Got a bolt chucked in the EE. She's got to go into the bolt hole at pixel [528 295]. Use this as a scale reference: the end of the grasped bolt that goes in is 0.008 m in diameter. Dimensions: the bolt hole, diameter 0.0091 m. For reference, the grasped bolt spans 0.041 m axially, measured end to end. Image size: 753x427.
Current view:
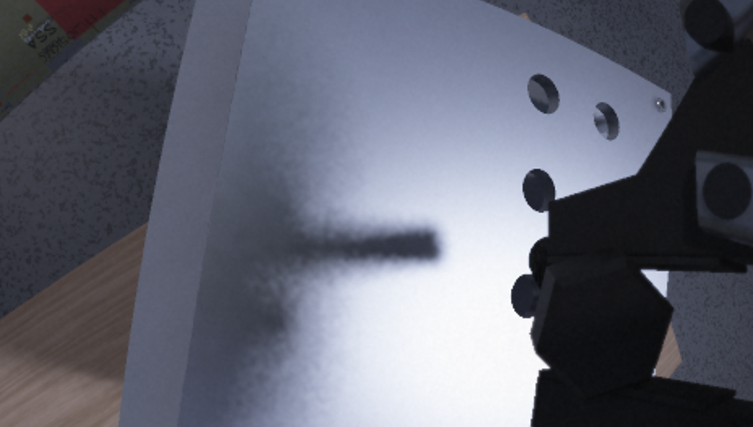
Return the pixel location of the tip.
[550, 259]
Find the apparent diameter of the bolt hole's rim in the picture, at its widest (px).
45 px
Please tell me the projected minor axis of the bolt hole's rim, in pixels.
34 px
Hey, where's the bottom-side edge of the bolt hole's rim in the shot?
[527, 318]
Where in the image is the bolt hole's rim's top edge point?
[528, 273]
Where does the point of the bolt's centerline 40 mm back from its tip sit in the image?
[605, 330]
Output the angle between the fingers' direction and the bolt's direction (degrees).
46°
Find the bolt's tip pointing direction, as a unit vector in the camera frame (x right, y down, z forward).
[0.38, -0.19, 0.90]
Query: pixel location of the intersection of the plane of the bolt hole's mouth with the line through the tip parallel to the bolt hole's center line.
[492, 261]
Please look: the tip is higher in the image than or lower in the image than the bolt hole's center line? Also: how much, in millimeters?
higher, 7 mm
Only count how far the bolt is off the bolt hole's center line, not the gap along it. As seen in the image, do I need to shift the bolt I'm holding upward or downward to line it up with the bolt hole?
downward
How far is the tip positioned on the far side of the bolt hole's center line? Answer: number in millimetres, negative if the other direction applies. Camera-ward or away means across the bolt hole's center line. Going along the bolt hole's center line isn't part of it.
-9
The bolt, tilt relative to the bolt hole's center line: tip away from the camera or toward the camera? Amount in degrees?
away, 32°
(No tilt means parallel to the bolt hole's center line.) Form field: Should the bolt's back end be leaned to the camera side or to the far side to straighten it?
The back end should be leaned 32° to the far side.
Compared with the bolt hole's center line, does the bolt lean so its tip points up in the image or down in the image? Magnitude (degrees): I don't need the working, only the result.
up, 11°
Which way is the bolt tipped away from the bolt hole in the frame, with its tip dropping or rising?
rising
